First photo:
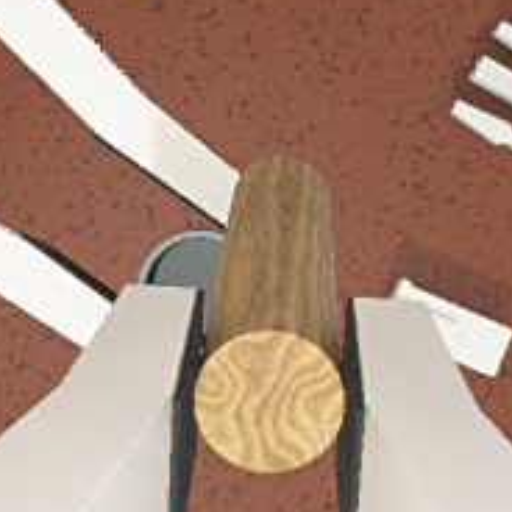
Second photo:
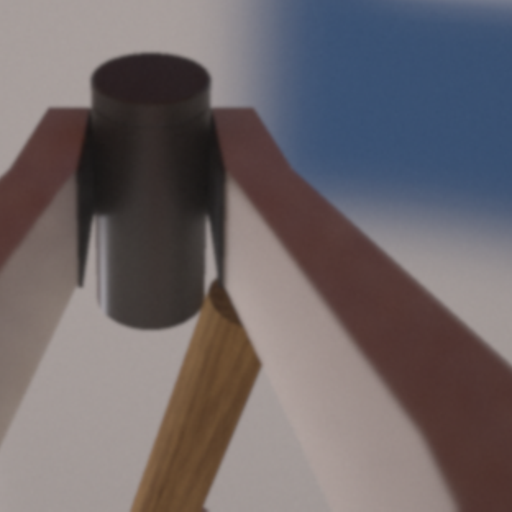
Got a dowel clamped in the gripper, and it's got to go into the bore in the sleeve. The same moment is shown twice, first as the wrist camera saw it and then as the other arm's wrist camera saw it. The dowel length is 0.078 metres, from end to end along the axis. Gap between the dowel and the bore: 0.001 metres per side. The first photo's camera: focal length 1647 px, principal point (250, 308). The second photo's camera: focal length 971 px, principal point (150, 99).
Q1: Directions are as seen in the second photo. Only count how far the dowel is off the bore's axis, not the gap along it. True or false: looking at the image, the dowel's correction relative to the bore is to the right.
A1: False

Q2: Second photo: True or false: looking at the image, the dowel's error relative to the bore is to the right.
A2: True

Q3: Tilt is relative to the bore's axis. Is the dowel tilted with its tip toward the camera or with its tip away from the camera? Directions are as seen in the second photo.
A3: It's tilted 5.2° with its tip toward the camera.

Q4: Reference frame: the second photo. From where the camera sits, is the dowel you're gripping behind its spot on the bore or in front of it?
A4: Behind

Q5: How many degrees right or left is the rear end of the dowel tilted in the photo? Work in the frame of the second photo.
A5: 13.2° left.

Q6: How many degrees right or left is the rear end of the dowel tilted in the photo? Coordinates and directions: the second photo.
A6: 13.2° left.

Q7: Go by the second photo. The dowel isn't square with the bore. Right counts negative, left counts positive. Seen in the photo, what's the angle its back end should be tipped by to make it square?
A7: -13.2°
